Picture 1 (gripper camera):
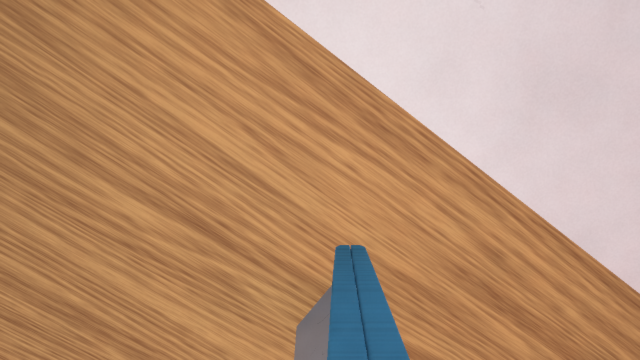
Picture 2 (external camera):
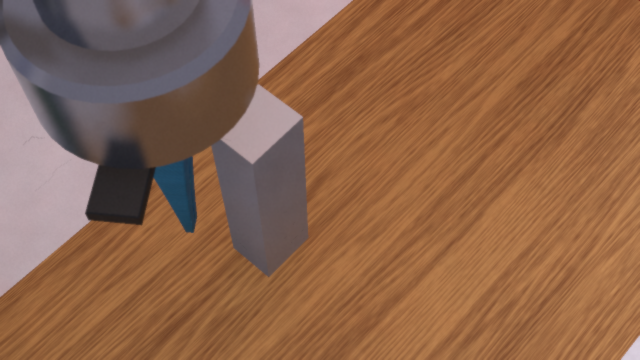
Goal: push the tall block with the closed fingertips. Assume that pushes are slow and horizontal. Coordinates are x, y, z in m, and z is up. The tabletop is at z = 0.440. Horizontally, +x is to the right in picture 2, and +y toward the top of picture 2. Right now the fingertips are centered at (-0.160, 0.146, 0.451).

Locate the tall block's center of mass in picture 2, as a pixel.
(264, 190)
